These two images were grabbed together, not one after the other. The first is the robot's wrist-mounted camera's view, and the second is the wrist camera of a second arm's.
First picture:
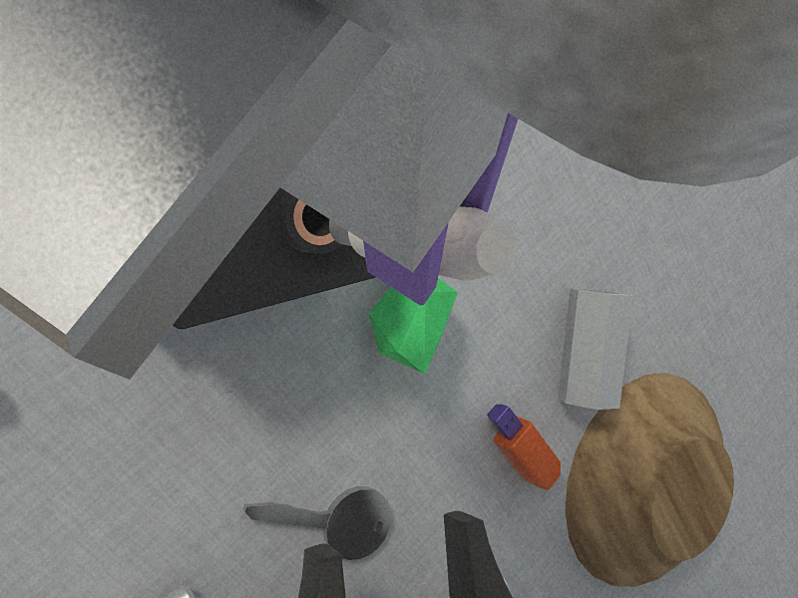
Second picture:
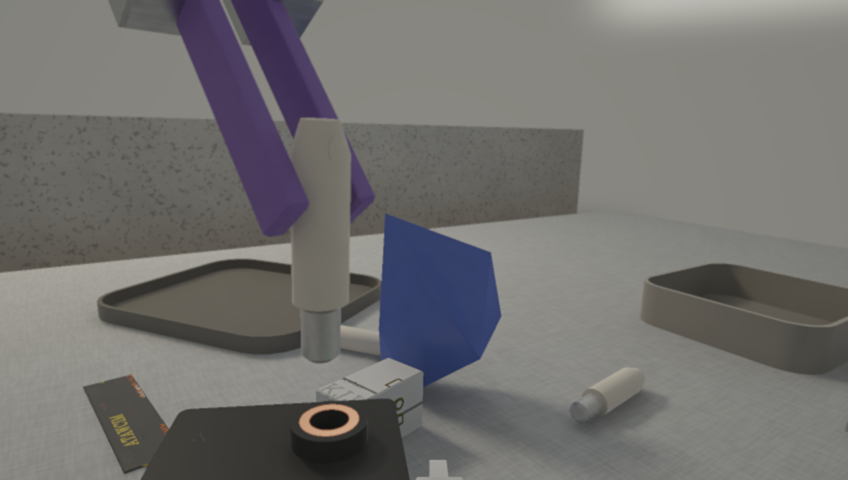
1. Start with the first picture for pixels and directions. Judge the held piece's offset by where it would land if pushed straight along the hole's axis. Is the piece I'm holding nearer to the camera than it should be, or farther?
It's nearer than it should be.
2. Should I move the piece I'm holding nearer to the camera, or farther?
I should move it farther.
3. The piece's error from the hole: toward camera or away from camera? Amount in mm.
Toward camera, 1 mm.
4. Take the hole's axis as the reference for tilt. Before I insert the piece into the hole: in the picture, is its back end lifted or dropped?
Dropped
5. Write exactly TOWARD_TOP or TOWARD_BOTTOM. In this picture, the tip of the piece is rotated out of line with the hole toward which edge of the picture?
TOWARD_TOP
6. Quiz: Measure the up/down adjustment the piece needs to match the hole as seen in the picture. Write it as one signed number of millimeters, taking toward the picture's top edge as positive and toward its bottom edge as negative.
+2 mm
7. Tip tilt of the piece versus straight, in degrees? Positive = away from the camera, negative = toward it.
-2°
